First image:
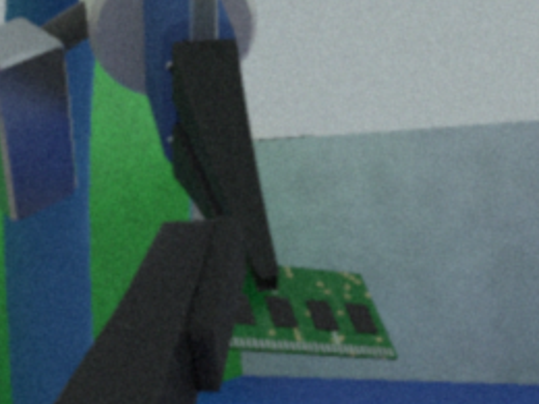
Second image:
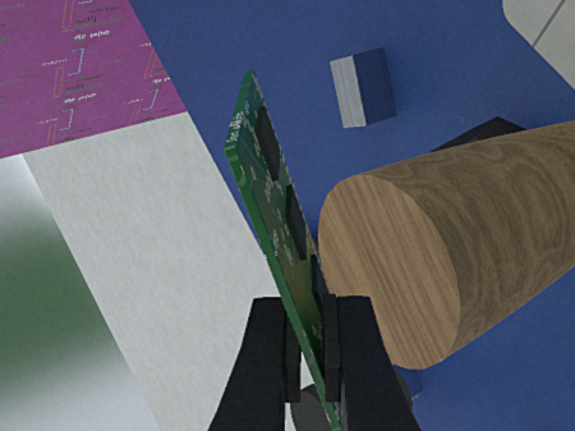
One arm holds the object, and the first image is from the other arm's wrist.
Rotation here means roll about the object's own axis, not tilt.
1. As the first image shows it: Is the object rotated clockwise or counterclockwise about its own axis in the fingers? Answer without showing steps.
clockwise
